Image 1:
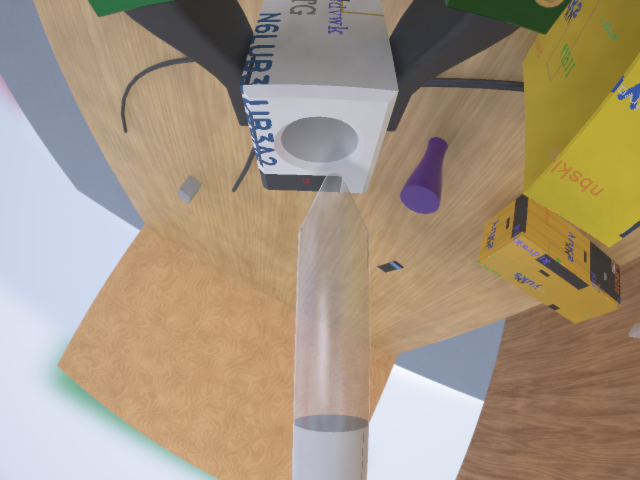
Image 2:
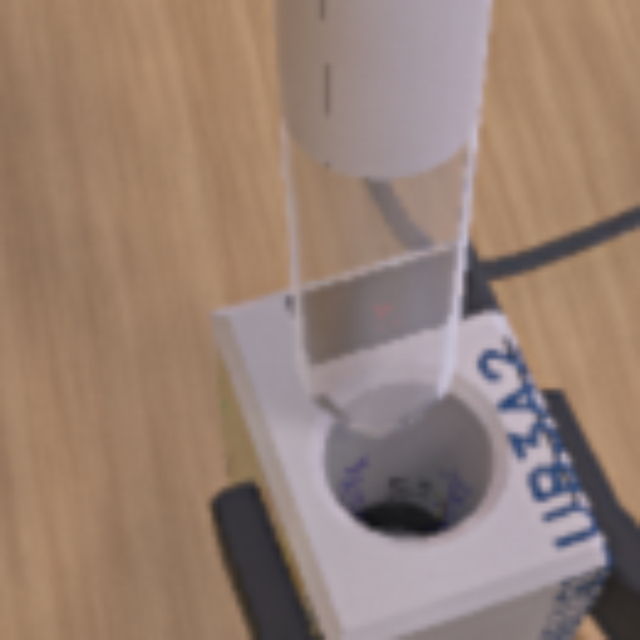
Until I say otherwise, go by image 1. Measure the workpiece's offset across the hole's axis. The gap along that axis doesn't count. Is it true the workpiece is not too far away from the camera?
No
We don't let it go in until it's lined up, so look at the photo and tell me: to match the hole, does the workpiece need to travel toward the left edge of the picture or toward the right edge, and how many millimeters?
Toward the left edge, 3.4 mm
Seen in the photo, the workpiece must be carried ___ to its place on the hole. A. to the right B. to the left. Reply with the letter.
B
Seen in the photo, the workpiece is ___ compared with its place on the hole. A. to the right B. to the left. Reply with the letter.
A
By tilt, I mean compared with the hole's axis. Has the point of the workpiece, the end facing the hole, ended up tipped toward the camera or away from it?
Toward the camera
